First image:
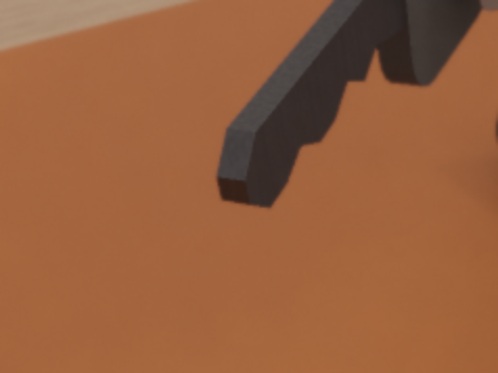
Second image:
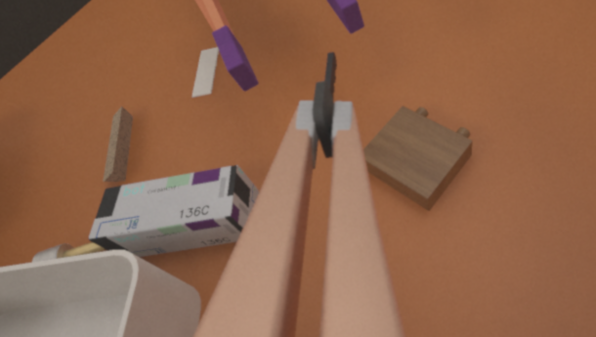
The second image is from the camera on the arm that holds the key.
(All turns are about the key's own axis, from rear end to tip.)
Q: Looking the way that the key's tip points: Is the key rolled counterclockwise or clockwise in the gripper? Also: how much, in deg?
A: 12° counterclockwise
